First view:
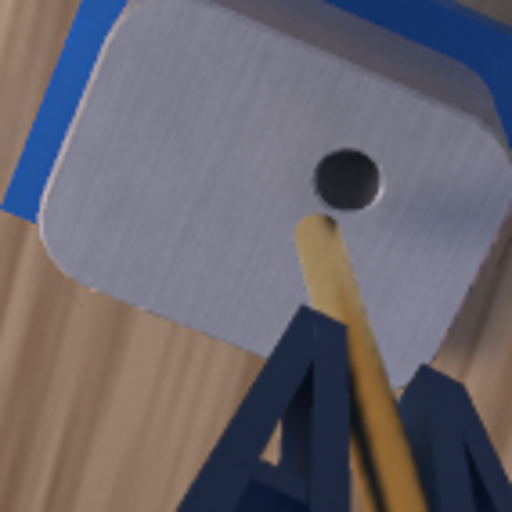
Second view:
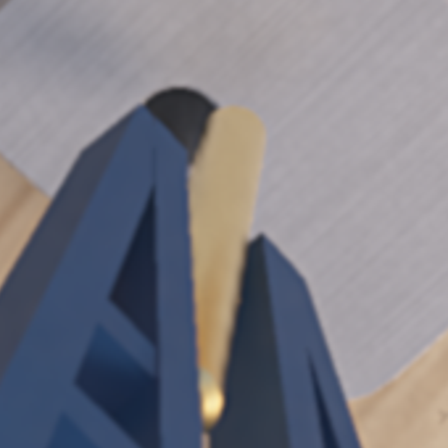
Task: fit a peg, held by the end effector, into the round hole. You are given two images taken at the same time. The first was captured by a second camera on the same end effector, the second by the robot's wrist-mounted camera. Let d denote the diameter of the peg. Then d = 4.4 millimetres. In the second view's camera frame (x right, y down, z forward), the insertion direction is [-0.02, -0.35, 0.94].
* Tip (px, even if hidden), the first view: [316, 232]
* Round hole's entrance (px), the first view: [348, 182]
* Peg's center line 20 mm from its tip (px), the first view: [346, 336]
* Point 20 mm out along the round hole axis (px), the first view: [349, 256]
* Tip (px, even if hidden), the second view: [235, 134]
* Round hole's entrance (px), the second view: [178, 128]
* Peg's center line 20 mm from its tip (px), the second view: [215, 218]
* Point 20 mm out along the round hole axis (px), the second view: [181, 249]
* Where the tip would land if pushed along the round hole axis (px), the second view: [232, 104]
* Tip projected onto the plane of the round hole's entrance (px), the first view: [317, 212]

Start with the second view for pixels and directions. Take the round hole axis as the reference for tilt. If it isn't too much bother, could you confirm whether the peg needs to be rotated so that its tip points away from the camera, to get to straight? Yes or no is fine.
No

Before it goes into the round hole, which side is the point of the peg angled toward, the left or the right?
It's angled toward the right.

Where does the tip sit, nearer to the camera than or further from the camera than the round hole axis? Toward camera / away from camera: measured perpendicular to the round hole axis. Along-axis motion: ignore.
Nearer

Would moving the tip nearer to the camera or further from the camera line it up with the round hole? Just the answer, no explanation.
Further

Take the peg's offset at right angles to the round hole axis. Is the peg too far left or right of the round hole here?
right

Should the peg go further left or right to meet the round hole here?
left

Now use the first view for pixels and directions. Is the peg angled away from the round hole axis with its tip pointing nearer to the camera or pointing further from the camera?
Nearer
